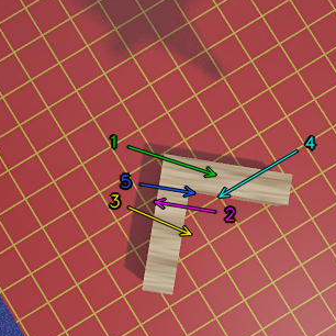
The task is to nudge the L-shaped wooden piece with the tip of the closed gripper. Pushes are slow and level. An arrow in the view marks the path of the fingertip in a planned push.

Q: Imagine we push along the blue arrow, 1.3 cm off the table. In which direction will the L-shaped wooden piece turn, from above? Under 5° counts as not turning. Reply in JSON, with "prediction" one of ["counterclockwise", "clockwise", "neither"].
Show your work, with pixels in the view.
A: The push goes from (140, 184) to (193, 192).
In the view, it goes mostly right.
The center of mass is at (197, 206).
The push's line passes above the center of mass.
Pushing right, above the center of mass, turns it clockwise.
Answer: {"prediction": "clockwise"}
